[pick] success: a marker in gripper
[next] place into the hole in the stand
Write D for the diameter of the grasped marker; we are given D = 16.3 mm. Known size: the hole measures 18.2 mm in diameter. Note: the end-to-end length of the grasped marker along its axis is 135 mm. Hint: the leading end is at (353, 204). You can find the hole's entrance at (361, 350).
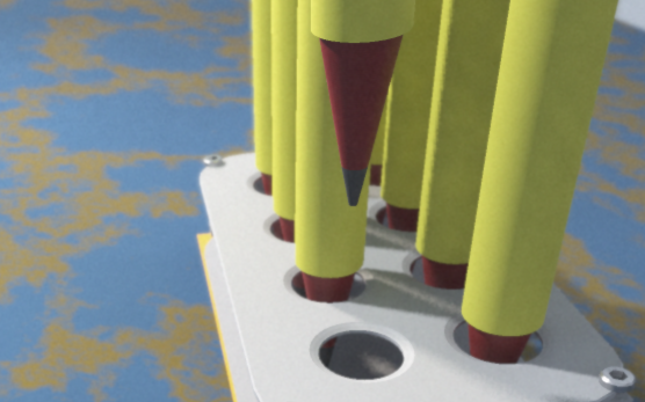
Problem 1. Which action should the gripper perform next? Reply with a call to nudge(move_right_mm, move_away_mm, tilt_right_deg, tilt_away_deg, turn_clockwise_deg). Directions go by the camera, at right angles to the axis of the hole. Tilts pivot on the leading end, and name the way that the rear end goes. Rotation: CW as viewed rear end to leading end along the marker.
nudge(3.5, 1.3, 1, 2, 0)
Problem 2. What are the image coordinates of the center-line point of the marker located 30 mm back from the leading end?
(360, 43)
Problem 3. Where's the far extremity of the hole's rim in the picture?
(362, 326)
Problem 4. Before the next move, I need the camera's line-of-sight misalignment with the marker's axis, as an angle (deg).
62°
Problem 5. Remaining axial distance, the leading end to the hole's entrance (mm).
35 mm
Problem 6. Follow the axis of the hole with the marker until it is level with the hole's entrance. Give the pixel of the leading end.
(344, 353)
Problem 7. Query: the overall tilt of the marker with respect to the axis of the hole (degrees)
2°
